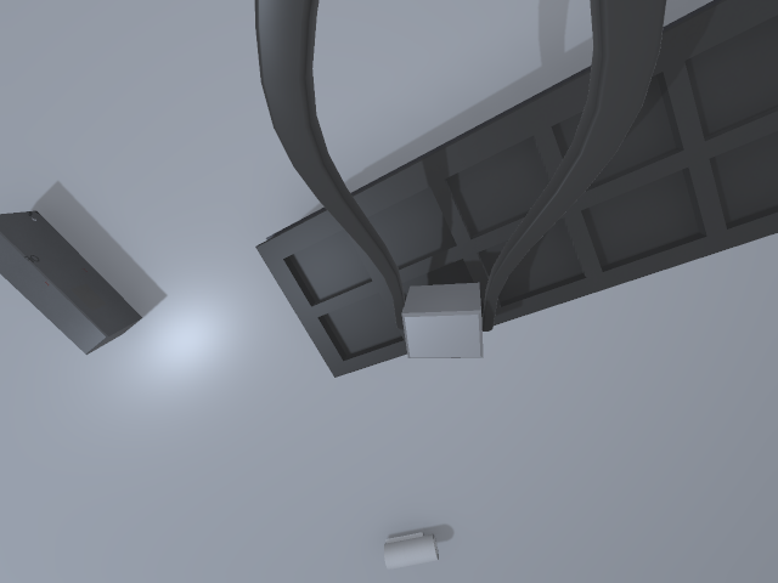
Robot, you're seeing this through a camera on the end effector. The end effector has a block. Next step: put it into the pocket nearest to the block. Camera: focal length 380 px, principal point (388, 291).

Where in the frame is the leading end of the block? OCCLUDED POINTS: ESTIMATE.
(446, 304)
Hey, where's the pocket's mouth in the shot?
(437, 299)
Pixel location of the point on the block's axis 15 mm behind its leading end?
(443, 324)
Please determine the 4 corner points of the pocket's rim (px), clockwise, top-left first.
(390, 287), (462, 258), (487, 311), (415, 336)
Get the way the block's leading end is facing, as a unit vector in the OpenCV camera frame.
[0.18, -0.43, 0.89]
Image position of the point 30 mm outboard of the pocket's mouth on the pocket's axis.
(428, 336)
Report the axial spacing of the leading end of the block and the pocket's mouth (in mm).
3.3
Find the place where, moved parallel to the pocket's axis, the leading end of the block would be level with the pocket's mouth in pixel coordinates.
(446, 301)
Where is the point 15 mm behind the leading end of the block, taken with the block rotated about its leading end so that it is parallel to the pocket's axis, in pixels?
(442, 322)
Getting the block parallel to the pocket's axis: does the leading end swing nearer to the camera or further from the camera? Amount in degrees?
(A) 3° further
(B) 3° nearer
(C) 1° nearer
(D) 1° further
A
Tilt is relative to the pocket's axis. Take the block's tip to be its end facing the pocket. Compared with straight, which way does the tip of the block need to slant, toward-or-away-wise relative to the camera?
Away from the camera
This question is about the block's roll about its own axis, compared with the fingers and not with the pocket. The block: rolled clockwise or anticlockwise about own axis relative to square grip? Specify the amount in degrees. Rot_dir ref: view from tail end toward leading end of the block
5° anticlockwise
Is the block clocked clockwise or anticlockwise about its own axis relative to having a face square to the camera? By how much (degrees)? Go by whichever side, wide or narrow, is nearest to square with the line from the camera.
10° anticlockwise
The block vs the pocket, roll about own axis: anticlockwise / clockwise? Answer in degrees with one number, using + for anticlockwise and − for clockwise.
-20
